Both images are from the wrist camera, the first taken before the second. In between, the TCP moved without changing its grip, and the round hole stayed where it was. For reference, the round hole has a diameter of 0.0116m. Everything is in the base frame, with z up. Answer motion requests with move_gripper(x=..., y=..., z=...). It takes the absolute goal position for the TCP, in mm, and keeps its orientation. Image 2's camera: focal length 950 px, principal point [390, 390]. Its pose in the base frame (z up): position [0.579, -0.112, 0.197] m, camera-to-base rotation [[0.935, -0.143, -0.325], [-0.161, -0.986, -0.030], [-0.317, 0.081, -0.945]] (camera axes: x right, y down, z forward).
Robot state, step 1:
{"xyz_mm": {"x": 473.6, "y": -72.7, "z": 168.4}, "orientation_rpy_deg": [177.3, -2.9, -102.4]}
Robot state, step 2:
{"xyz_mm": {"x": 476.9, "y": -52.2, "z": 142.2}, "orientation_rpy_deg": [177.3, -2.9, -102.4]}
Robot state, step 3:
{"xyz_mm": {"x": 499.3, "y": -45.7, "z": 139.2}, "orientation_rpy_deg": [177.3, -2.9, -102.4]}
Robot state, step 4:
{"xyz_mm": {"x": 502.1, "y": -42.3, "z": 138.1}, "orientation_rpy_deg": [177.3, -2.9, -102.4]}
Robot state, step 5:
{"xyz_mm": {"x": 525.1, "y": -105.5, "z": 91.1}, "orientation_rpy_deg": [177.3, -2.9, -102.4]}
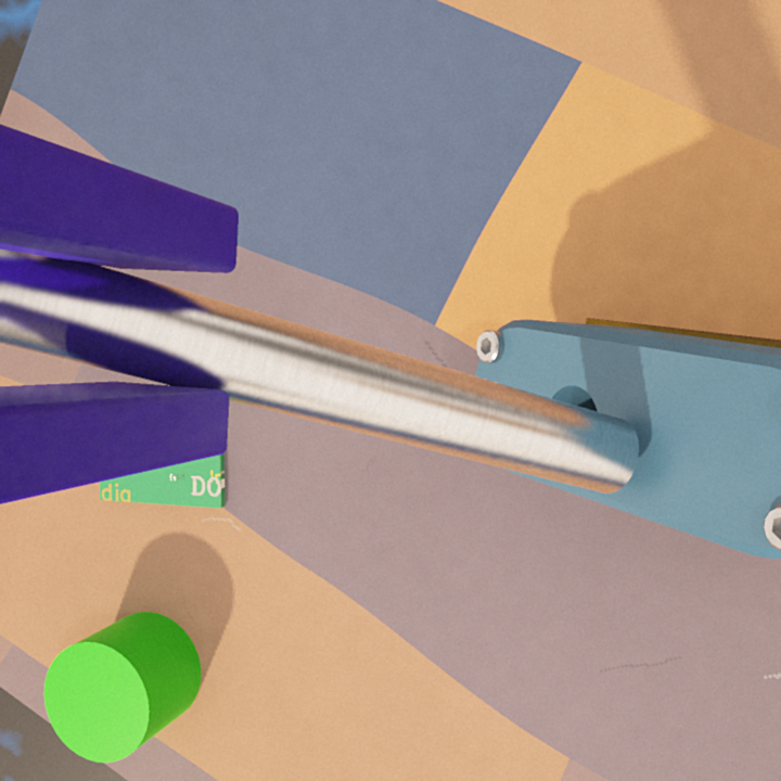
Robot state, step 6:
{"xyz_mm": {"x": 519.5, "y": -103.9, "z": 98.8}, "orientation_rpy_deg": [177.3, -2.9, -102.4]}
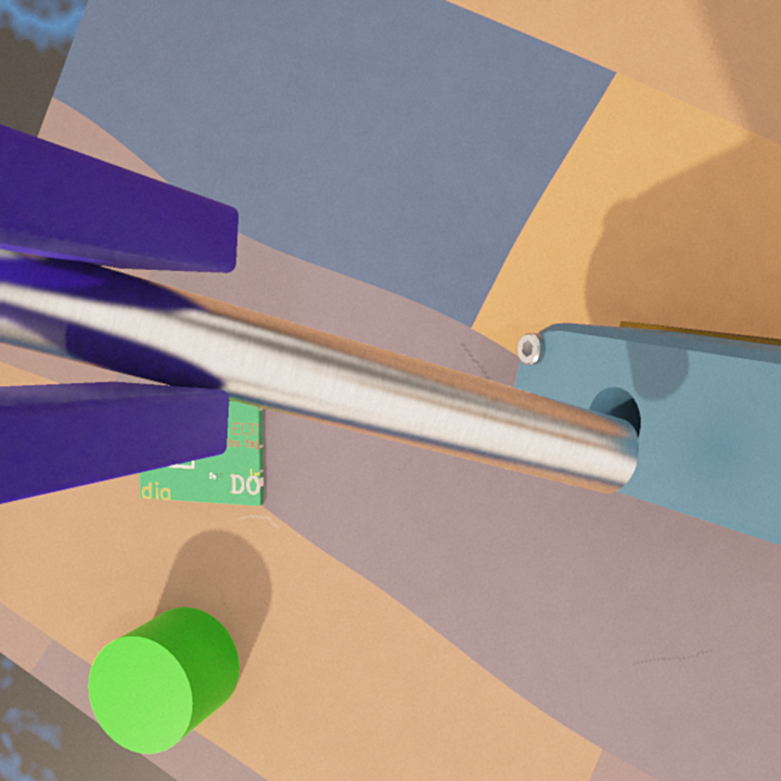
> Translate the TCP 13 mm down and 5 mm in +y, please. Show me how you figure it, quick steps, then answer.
Now at {"x": 519.5, "y": -103.9, "z": 98.8}
Move by {"x": 0.0, "y": 5.0, "z": -13.0}
x: 519.5 + 0.0 = 519.5
y: -103.9 + 5.0 = -98.9
z: 98.8 - 13.0 = 85.8
Final answer: move_gripper(x=519.5, y=-98.9, z=85.8)
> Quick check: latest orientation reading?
[177.3, -2.9, -102.4]
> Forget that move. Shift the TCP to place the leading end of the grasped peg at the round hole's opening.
move_gripper(x=518.6, y=-100.7, z=81.9)
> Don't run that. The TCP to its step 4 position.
move_gripper(x=502.1, y=-42.3, z=138.1)
